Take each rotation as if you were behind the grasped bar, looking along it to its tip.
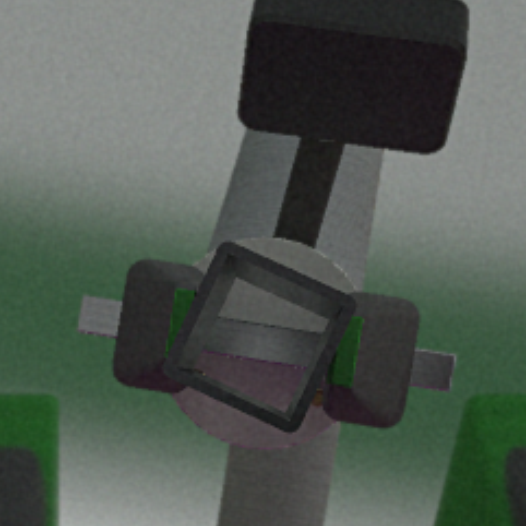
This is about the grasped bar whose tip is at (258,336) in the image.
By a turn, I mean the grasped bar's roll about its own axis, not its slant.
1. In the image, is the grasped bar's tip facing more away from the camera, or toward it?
Toward
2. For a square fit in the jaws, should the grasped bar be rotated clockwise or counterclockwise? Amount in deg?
Clockwise, 15.7 degrees
